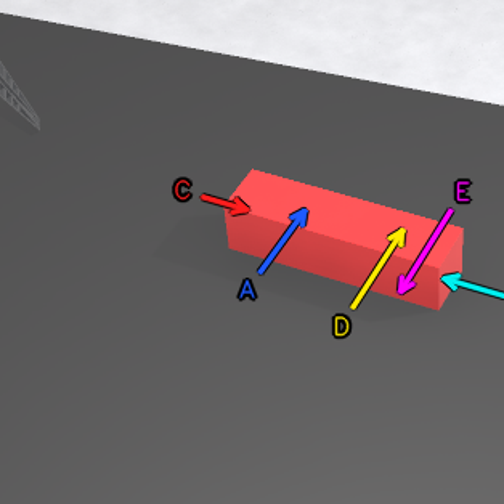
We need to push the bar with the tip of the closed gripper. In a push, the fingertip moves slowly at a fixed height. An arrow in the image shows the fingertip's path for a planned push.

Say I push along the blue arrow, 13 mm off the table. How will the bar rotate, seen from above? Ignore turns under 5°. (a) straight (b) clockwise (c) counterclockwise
b

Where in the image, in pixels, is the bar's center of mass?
(343, 238)

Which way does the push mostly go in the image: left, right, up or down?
up

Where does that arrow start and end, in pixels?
From (260, 272) to (304, 210)
